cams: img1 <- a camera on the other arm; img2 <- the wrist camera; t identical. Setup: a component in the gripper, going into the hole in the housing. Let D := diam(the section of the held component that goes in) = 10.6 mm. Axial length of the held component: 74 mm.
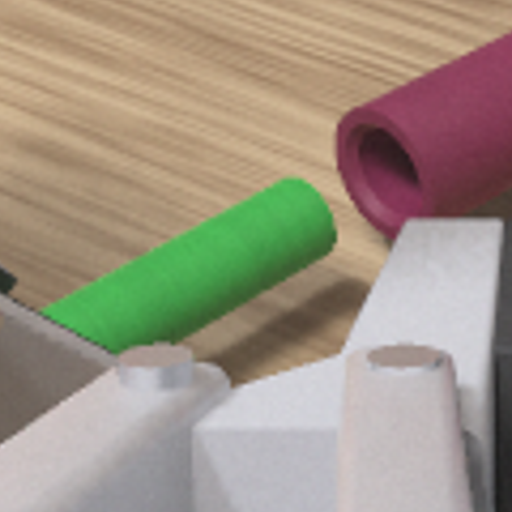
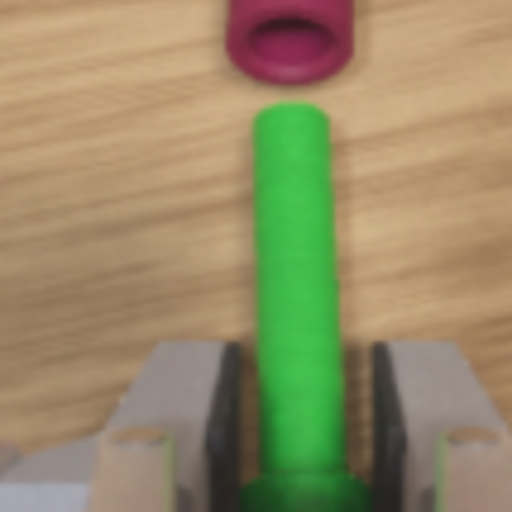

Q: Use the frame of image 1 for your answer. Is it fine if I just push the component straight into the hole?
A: Yes. It's lined up and straight, so slide it straight in.
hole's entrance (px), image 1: (383, 175)
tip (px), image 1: (305, 216)
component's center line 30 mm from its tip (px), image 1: (104, 330)
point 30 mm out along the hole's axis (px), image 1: (189, 276)
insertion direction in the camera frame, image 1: [0.69, -0.38, 0.62]
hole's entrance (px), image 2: (290, 48)
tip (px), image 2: (291, 123)
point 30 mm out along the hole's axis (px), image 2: (288, 234)
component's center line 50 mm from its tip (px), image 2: (303, 470)
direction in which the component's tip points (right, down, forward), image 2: [-0.04, -0.90, 0.44]
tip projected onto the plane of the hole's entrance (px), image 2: (291, 48)
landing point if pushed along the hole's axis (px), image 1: (384, 175)
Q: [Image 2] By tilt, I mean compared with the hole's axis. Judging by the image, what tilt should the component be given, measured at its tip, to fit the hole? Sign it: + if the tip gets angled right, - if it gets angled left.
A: 2°
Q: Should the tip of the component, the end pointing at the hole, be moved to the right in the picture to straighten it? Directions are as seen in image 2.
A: Yes
